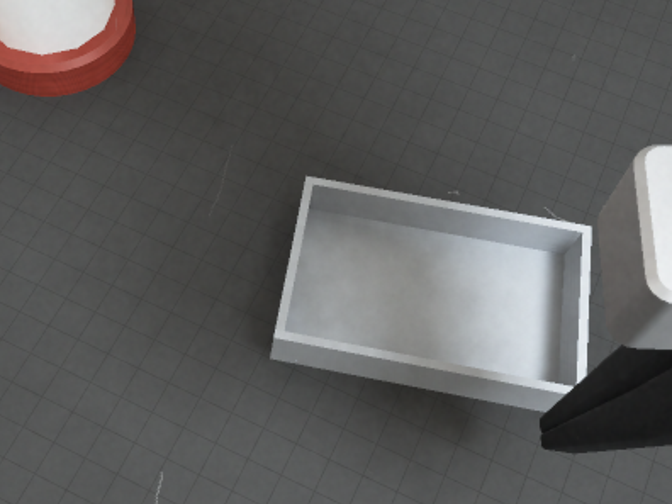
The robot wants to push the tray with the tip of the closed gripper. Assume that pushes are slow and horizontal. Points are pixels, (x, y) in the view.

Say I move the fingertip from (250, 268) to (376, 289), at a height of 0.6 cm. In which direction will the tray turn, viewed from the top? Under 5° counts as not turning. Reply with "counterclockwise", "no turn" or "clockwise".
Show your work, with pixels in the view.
In the view, it goes mostly right.
The center of mass is at (428, 296).
The push's line passes through the center of mass.
Pushing right, through the center of mass, slides it with almost no turn.
Answer: no turn
